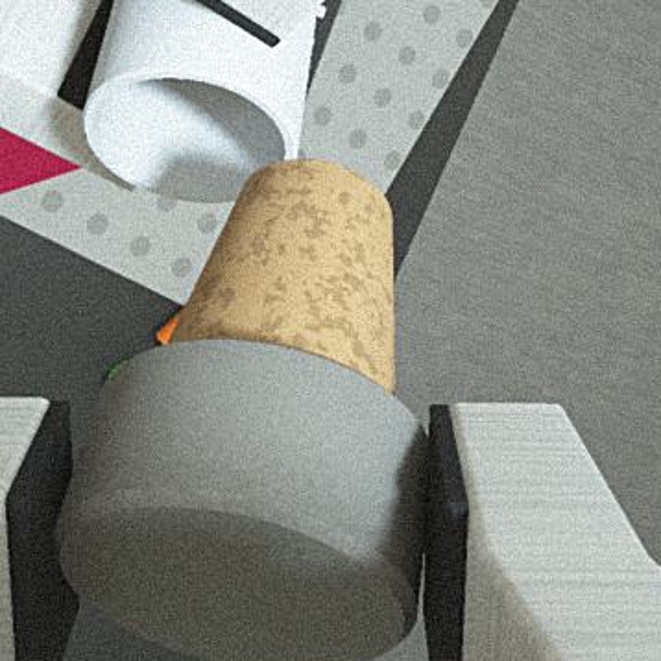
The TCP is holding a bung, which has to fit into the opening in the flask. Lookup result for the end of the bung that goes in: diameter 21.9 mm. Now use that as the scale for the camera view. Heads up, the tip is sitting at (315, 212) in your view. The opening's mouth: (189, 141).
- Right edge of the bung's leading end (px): (390, 230)
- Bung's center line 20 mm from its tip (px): (280, 369)
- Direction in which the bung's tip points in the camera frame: [0.17, -0.70, 0.70]
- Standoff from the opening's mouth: 11.8 mm
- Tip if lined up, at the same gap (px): (171, 225)
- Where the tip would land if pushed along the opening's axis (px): (325, 126)
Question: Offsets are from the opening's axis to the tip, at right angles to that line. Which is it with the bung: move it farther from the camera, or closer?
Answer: Move it farther from the camera, 6.9 mm.
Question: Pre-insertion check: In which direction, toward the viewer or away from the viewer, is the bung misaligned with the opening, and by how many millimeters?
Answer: Toward the viewer, 6.9 mm
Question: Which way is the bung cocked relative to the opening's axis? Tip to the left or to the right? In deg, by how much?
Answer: 5° right
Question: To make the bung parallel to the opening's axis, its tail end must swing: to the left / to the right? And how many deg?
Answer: 5° right
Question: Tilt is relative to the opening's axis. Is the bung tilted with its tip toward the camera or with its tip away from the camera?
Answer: It's tilted 6° with its tip away from the camera.
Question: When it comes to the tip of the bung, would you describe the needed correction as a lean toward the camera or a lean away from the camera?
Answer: Toward
